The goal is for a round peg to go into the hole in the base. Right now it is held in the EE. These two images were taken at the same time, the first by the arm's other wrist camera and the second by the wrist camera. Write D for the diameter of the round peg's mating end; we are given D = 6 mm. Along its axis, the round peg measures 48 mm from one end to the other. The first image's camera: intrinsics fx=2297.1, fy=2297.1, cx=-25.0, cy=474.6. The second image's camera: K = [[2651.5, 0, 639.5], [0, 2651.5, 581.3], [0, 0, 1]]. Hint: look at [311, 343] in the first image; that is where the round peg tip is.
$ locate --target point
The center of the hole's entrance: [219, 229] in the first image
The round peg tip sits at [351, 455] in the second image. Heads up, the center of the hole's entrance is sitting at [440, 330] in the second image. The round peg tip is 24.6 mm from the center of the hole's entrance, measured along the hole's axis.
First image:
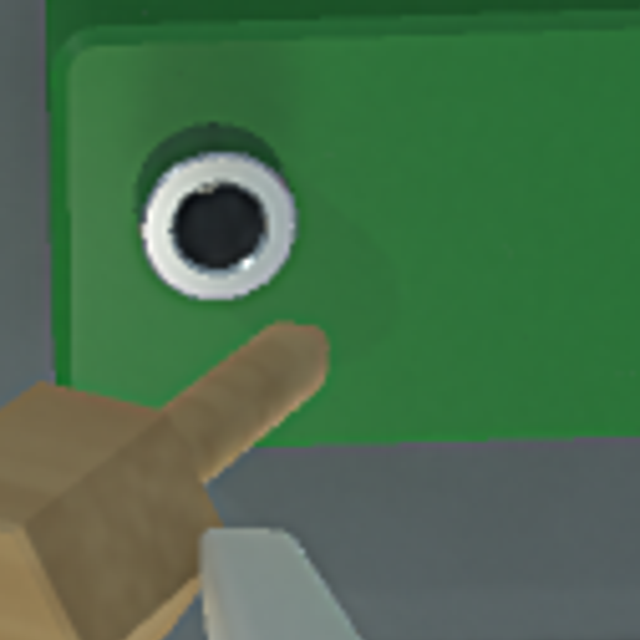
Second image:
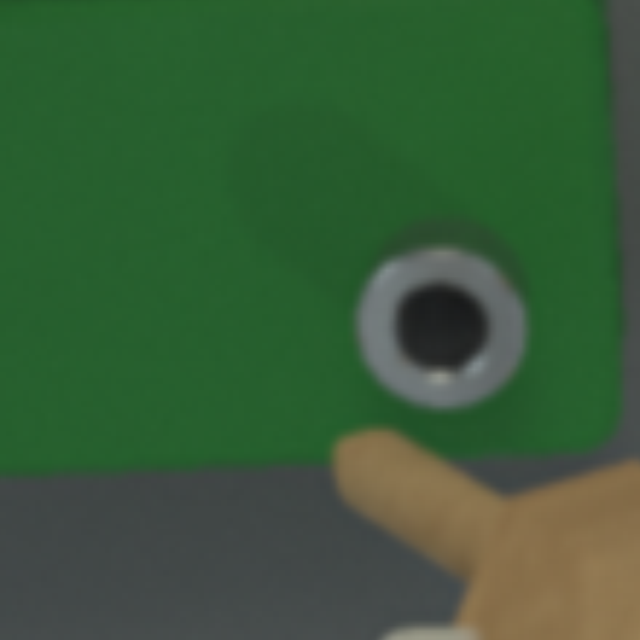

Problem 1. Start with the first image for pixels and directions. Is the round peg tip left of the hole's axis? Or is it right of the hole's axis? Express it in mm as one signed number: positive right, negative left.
4

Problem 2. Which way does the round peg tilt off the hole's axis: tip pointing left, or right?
right

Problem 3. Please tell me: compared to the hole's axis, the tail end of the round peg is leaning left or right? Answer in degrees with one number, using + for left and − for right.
32
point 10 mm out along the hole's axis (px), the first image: [231, 272]
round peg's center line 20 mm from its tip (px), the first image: [182, 446]
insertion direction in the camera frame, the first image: [0.00, -0.45, 0.89]
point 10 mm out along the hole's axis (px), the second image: [431, 377]
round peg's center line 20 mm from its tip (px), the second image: [493, 546]
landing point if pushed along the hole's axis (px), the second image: [382, 332]
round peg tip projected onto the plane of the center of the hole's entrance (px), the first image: [273, 228]
